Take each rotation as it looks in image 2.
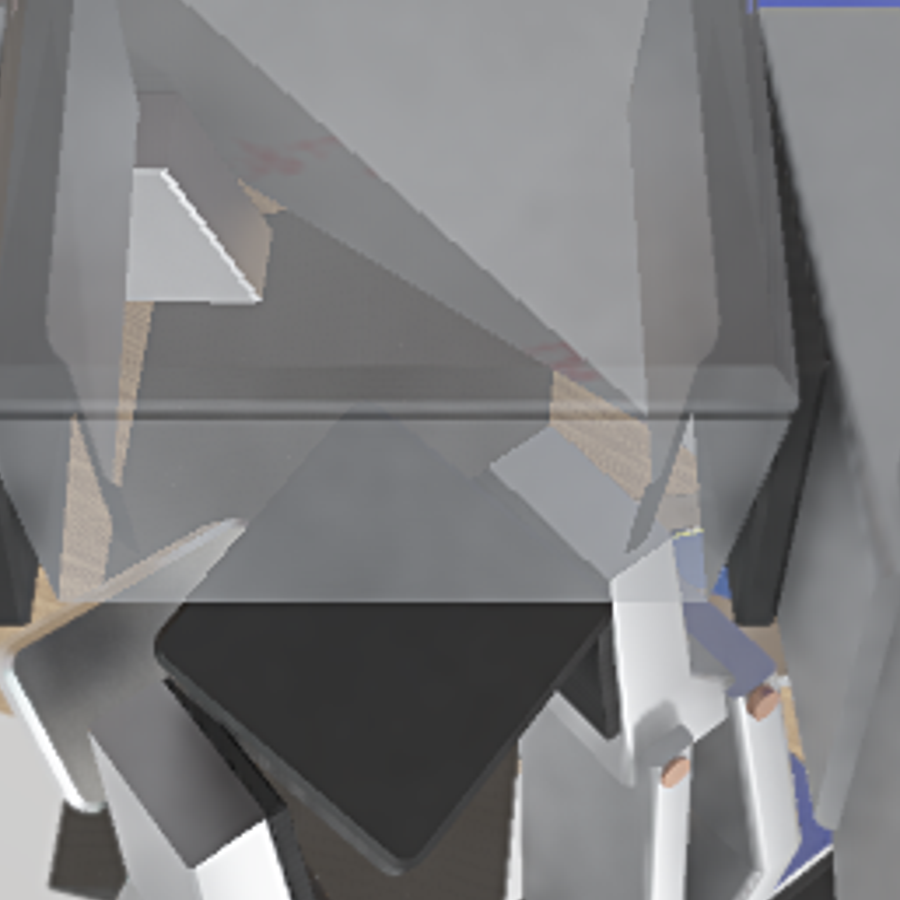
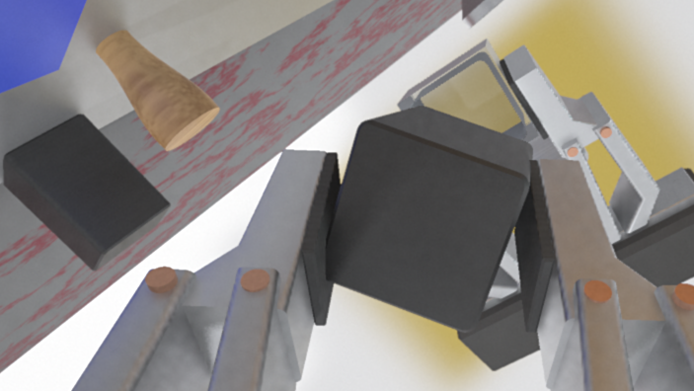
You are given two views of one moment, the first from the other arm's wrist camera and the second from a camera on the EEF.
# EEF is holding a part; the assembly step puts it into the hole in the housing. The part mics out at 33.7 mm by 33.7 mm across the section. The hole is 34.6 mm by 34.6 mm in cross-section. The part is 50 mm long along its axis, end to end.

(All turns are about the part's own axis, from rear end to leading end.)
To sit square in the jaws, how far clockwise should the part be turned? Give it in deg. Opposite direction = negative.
-16.0
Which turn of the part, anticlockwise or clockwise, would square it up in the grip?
Anticlockwise
